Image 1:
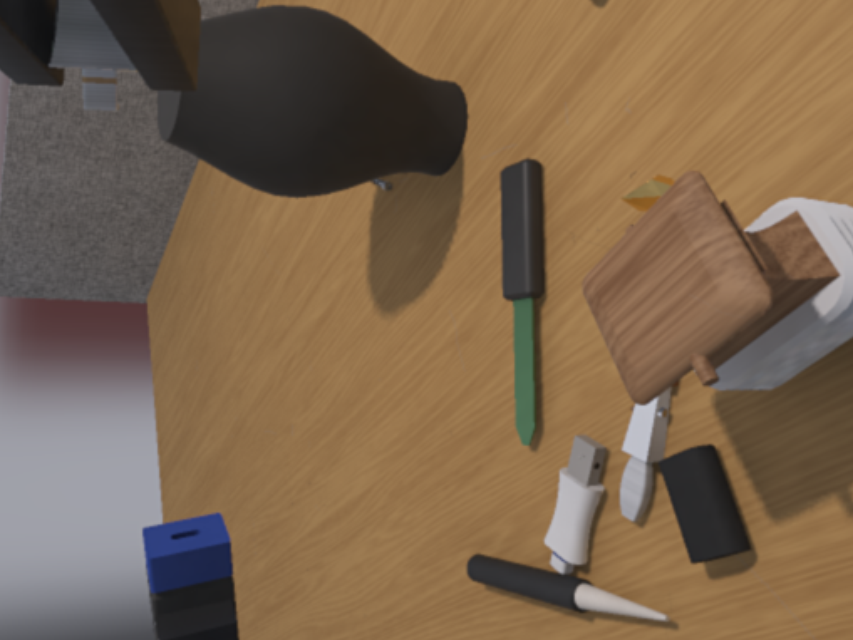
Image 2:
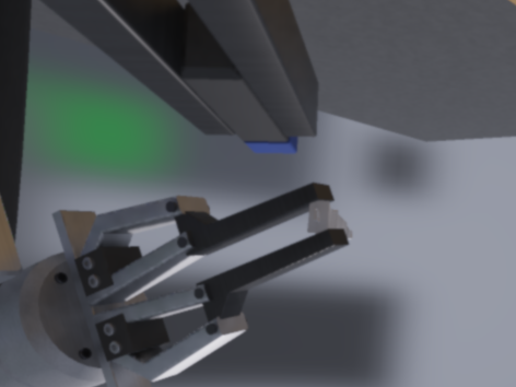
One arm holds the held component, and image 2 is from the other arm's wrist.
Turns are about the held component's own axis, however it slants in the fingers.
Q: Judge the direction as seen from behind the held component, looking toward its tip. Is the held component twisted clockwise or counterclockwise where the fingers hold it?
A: counterclockwise
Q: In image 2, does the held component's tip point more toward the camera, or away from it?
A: toward
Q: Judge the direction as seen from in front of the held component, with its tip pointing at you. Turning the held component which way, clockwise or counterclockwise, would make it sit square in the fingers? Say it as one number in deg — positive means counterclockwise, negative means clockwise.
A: 23
